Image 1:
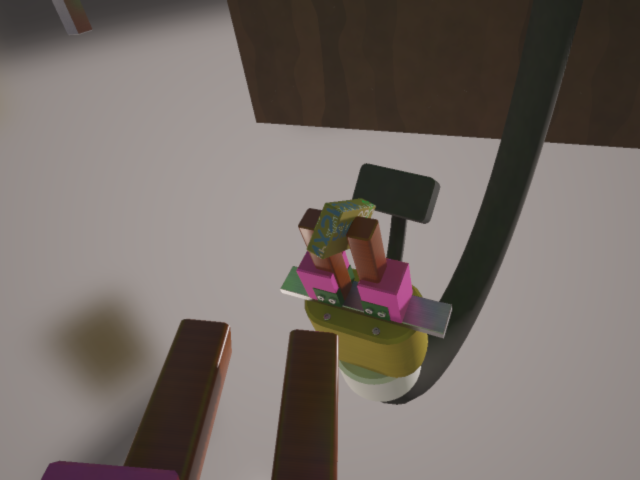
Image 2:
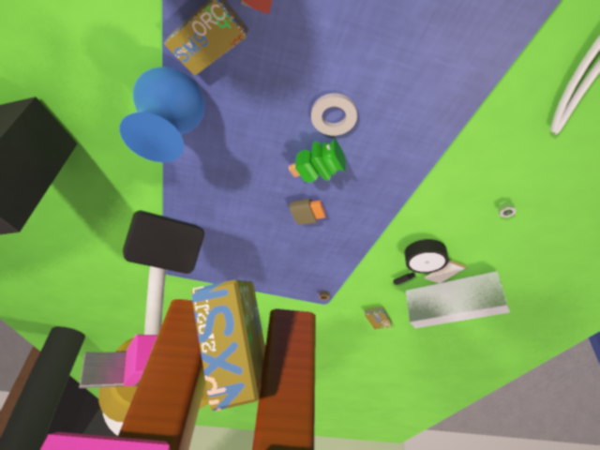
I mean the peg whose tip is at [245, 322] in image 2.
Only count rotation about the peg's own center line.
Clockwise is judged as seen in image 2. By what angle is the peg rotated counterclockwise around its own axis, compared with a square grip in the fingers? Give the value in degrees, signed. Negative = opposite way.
17
